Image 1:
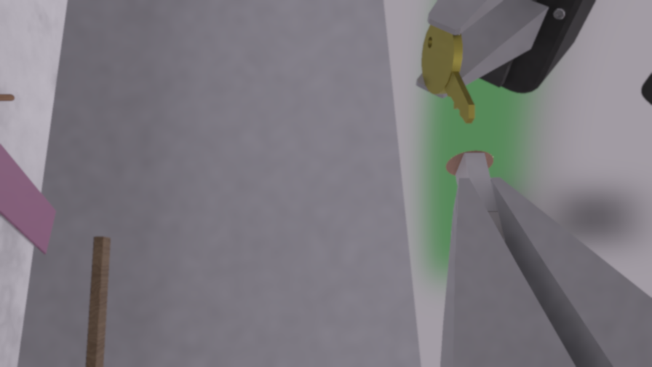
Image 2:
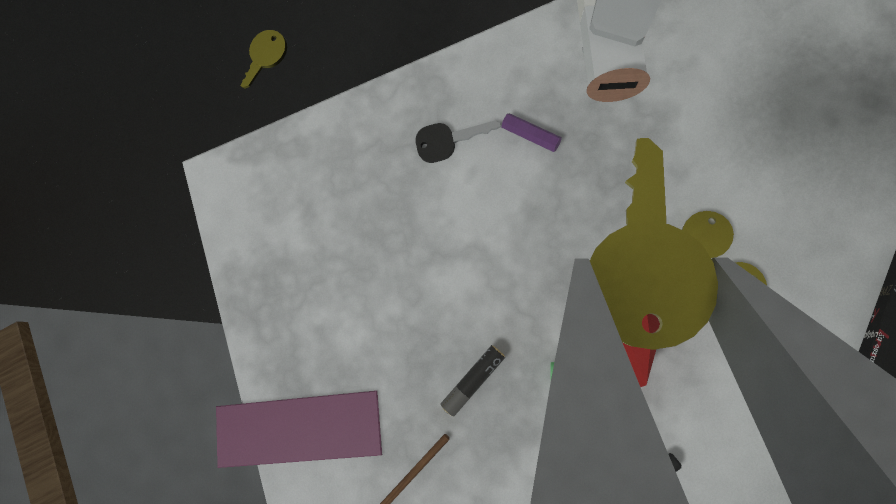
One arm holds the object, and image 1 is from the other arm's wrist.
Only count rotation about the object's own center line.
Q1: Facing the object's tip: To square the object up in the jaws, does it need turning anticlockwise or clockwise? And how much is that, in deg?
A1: 9° anticlockwise

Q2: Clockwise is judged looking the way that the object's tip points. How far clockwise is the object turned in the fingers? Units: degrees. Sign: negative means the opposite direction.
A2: -9
